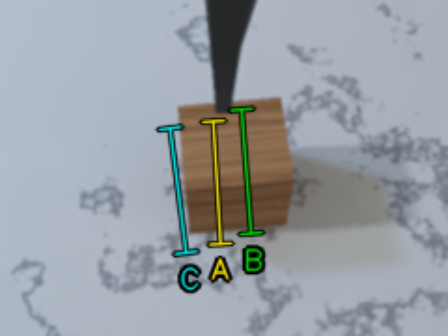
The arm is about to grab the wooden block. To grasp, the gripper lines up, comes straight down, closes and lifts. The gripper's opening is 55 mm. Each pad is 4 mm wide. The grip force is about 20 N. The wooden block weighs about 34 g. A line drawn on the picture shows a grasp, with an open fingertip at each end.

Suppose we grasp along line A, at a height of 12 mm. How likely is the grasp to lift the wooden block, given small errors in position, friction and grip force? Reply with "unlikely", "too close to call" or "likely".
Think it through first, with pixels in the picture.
Open fingertips: (213, 121) and (220, 243)
Way in: clear.
The fingers overlap it by 28 mm from their tips.
Width at the pads: 35 mm
Once gripped, the pads press on it head-on.
Weight: about 34 g
Center of mass: (233, 167), 7 mm horizontally from the middle of where it's gripped
The pads can hold that.
Answer: likely
